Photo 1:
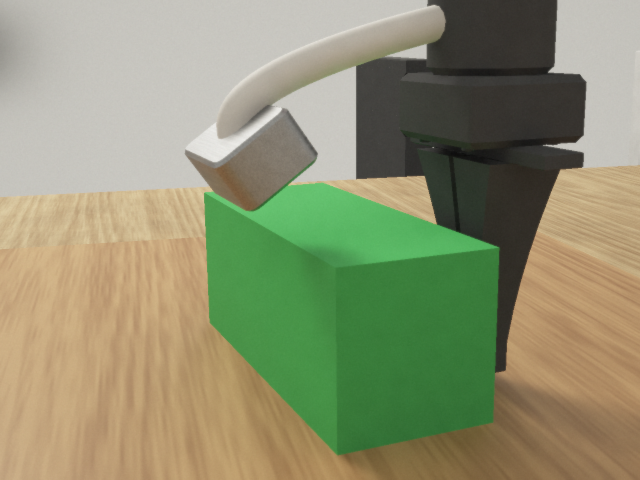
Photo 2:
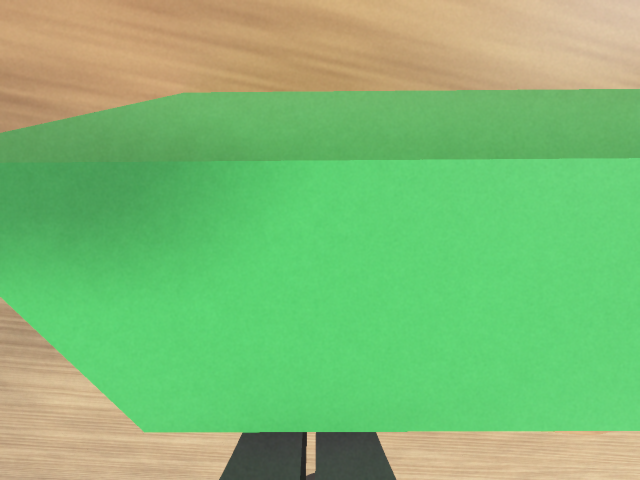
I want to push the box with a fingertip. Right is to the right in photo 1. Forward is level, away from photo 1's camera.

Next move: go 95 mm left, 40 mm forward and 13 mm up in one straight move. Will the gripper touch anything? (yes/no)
yes
